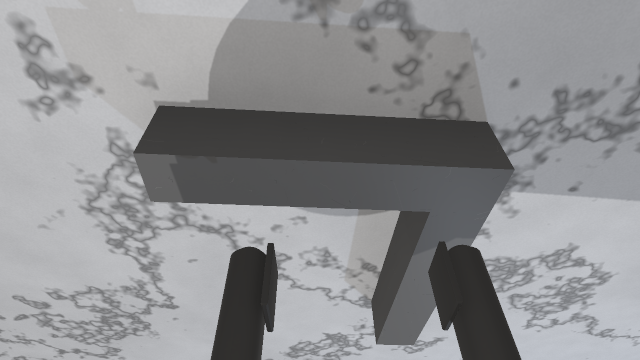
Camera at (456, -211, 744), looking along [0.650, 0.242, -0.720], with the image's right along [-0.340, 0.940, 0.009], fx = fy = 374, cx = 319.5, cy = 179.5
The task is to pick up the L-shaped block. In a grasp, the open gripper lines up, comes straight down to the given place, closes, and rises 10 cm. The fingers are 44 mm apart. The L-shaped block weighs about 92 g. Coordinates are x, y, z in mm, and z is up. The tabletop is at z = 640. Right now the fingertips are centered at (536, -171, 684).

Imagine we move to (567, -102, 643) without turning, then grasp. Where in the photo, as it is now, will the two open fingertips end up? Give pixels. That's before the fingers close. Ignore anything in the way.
(411, 247) and (506, 246)

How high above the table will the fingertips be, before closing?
3 mm

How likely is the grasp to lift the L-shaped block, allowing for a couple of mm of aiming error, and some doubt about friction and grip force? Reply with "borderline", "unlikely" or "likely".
unlikely

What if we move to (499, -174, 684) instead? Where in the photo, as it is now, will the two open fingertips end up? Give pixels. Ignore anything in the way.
(308, 160) and (514, 158)

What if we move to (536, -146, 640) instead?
(348, 173) and (463, 173)
